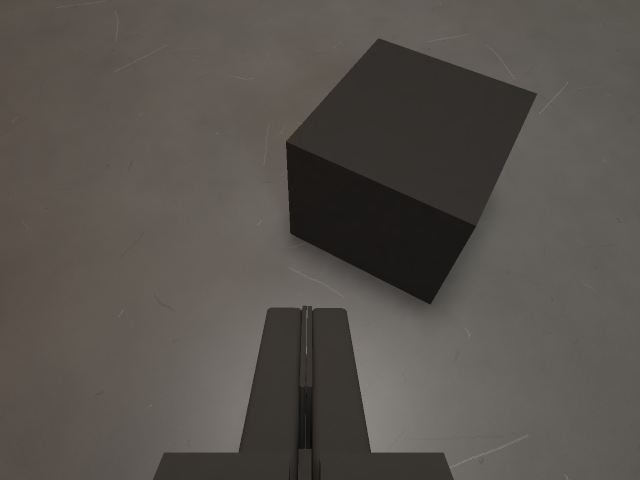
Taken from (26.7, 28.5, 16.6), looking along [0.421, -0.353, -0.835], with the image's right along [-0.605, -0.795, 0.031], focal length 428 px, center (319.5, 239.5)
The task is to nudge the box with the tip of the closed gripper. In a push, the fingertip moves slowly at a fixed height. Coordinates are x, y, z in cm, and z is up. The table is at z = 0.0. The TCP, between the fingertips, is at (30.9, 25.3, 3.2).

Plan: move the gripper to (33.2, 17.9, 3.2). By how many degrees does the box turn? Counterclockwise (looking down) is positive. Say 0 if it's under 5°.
25

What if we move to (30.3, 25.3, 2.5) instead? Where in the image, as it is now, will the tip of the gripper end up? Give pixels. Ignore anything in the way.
(317, 351)

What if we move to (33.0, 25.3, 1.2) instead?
(274, 308)
